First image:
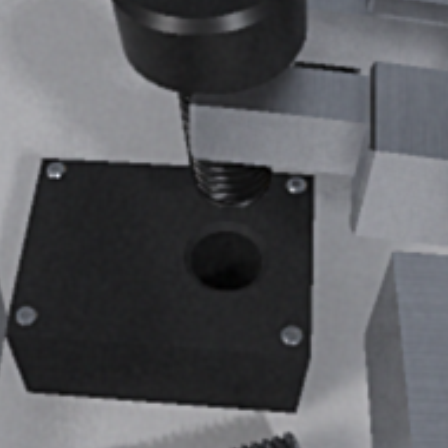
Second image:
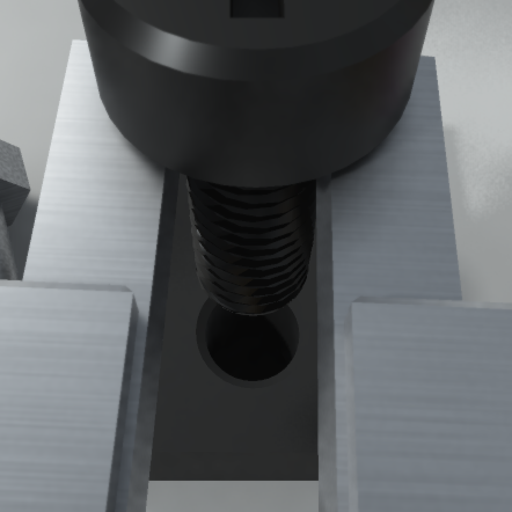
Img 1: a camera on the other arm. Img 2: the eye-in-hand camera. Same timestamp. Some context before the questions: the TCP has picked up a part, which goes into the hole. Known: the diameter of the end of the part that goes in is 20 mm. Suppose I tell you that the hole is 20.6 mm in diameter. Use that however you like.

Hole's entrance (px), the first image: [226, 256]
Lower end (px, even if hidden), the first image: [232, 178]
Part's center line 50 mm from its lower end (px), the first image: [214, 34]
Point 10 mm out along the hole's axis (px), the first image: [227, 236]
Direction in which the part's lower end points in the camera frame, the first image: [0.11, 0.44, 0.89]
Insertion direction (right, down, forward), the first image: [0.01, 0.45, 0.89]
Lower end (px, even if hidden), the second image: [252, 265]
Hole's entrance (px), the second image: [252, 330]
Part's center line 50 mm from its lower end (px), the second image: [254, 67]
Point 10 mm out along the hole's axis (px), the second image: [254, 315]
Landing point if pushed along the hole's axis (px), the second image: [247, 332]
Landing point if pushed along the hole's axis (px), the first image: [228, 259]
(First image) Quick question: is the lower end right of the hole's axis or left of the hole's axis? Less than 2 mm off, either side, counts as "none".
none
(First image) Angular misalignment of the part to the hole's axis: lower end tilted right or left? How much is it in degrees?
Right, 6°
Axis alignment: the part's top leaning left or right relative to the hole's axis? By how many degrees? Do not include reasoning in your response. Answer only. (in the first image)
Left, 6°
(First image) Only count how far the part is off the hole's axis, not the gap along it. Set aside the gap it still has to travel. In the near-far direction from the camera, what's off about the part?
It's too near the camera.
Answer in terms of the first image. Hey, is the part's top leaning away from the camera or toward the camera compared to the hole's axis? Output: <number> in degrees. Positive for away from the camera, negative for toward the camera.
-1
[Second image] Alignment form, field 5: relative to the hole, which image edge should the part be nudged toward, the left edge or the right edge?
Right edge
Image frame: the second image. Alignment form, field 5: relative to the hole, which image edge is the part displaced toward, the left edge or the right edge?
Left edge
